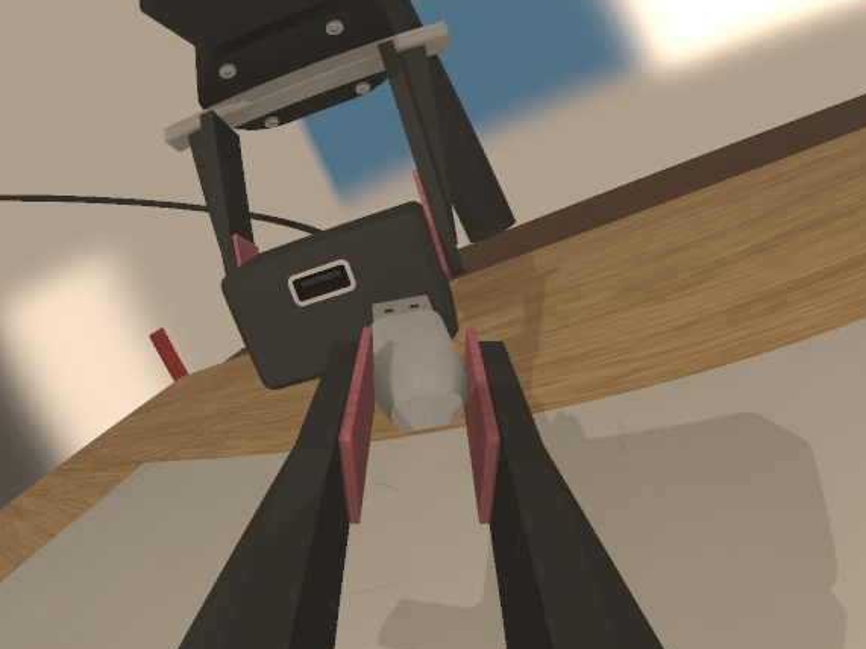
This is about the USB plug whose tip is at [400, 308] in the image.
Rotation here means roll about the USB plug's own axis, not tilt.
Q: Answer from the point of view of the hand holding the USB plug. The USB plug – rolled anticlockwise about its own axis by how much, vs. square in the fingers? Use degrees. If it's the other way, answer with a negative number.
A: 8
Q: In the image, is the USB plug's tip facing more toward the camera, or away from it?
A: away
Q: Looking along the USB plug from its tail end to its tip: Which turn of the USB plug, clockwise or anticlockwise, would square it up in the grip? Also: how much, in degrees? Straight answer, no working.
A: 8 deg clockwise
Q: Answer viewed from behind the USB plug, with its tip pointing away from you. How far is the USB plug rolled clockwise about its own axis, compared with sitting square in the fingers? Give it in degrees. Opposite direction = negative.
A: -8
